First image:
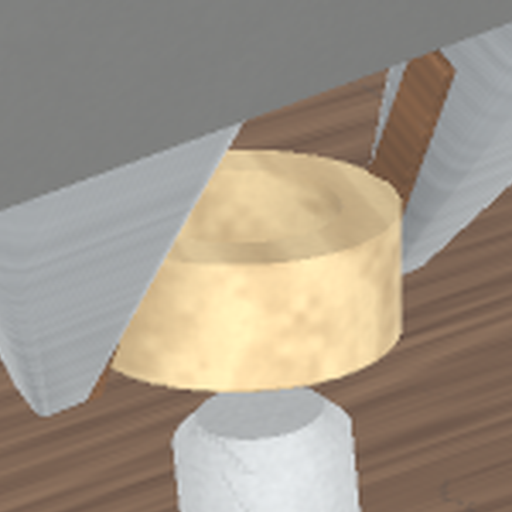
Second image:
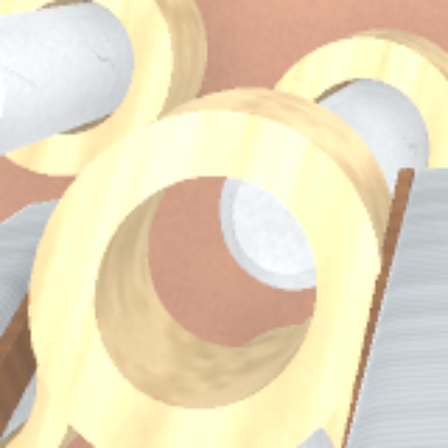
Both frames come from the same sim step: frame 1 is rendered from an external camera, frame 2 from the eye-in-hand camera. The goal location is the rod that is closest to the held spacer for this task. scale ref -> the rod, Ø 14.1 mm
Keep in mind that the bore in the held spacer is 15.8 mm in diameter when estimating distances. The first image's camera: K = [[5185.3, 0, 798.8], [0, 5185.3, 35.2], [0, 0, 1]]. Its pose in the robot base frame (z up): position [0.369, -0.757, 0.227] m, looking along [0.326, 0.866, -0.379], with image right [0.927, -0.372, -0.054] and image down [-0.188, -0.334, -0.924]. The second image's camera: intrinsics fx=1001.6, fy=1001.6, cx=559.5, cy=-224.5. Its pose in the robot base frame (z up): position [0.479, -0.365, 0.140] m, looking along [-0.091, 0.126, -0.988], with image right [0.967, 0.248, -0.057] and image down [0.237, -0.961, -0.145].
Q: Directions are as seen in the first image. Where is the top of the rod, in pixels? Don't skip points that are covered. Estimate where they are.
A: (259, 410)
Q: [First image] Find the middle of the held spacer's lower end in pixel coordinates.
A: (240, 331)
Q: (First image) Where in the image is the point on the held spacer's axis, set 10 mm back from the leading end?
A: (239, 211)
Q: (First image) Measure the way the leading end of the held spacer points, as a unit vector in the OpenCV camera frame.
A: [-0.03, 0.95, 0.33]
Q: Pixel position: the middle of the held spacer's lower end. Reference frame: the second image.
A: (245, 244)
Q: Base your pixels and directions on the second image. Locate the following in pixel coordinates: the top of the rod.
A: (288, 214)
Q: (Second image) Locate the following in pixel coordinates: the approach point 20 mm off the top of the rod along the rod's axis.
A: (195, 296)
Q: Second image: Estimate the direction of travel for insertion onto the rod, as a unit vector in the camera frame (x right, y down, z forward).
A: [0.06, 0.14, 0.99]
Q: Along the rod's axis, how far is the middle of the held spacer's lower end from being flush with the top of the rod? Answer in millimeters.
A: 7.4 mm
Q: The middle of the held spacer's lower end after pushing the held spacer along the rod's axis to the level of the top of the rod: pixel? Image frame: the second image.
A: (275, 218)
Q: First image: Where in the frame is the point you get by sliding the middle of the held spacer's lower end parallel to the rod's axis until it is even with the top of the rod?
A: (249, 416)
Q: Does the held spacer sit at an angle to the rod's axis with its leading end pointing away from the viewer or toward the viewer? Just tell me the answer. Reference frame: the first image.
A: toward
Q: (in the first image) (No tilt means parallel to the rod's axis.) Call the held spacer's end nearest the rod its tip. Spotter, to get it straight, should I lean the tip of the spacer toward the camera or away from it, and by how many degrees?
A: Away from the camera, 2.7°
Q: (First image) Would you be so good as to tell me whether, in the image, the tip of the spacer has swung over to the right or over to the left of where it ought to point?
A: It has swung 5.0° over to the left.
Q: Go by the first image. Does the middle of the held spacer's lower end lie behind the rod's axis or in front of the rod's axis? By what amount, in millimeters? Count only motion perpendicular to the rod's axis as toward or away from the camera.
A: 0.8 mm in front
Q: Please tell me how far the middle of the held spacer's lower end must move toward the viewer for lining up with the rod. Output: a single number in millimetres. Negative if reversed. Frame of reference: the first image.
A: -0.8
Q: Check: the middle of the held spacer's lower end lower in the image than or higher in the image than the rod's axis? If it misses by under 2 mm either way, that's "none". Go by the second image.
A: none
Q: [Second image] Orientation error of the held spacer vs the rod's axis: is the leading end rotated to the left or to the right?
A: left
